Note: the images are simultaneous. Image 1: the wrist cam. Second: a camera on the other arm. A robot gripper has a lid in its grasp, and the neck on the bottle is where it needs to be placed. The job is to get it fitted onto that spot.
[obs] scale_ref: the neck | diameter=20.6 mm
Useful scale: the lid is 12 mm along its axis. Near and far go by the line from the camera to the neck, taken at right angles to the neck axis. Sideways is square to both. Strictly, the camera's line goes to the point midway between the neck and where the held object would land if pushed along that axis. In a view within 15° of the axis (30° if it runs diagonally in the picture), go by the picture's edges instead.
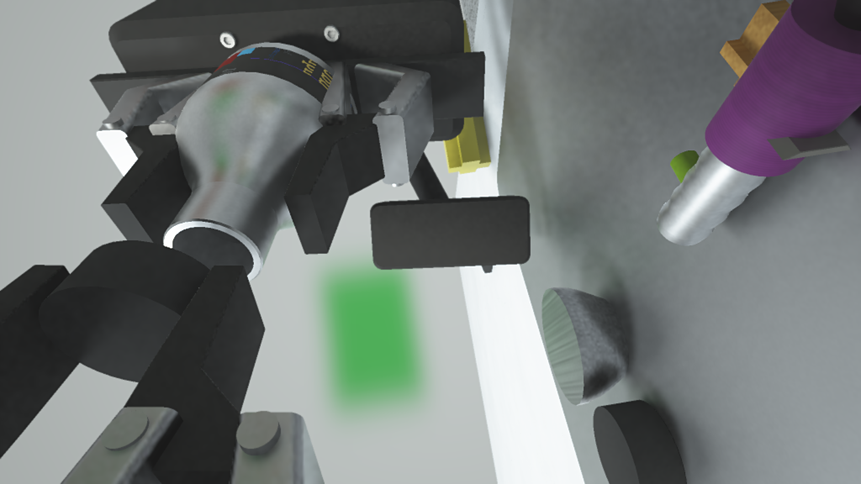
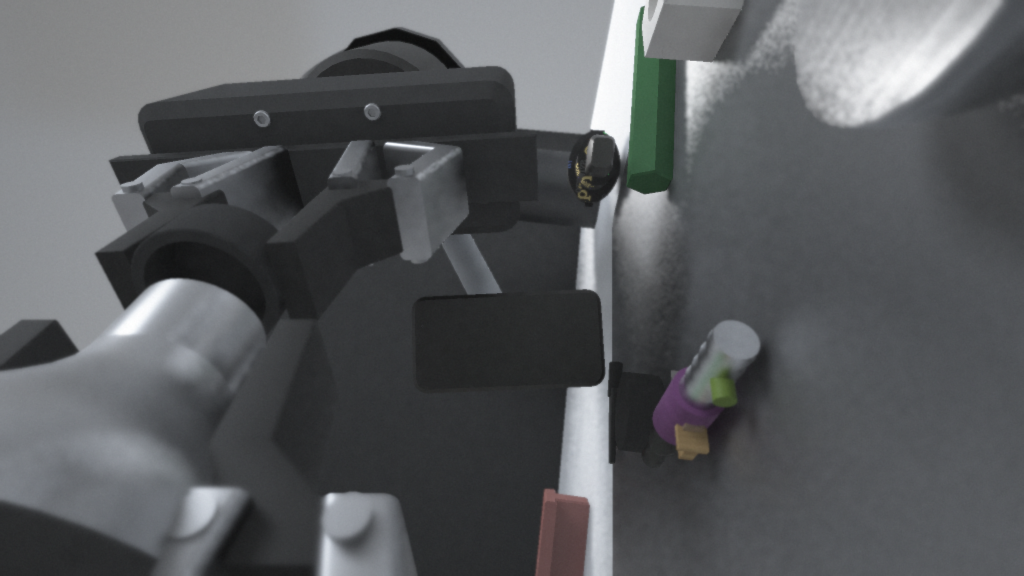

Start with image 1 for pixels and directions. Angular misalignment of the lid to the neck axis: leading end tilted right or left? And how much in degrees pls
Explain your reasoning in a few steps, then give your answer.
Leading end at (161, 292)
10 mm back along its center line: (133, 332)
If it were straight, that would be at (135, 335)
The difference has a component of 3.0 px left
At about 6.38 px/mm, that's 3.0 / 6.38 = 0.5 mm
Its tail end leans asin(0.5 / 10) = 3° that way, so its leading end points right
Answer: Right, 3 degrees
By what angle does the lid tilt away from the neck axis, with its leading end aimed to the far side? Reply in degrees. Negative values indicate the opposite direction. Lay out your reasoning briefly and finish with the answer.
If it were straight, the lid would be seen about 57° from end-on
It's seen about 54° from end-on
Its tail end leans 57 - 54 = 3° to the near side, so its leading end points to the far side
Answer: 3
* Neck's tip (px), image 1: (213, 255)
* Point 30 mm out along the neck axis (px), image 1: (145, 383)
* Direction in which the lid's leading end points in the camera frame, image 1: [0.00, -0.63, 0.78]
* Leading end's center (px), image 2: (205, 293)
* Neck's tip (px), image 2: (204, 326)
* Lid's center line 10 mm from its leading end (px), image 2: (231, 267)
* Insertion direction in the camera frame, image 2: [0.00, 0.59, -0.81]
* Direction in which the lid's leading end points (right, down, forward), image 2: [0.00, 0.53, -0.85]
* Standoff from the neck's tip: 11.1 mm
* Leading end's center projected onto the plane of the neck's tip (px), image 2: (173, 331)
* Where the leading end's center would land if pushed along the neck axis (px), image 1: (185, 252)
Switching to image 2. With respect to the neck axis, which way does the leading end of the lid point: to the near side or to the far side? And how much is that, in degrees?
Near side, 3 degrees
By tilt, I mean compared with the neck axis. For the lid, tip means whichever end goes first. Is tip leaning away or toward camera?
toward
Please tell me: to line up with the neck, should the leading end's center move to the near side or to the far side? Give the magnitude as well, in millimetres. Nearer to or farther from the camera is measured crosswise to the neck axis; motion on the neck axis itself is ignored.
Near side, 4.9 mm
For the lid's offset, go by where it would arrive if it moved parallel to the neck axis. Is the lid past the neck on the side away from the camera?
Yes
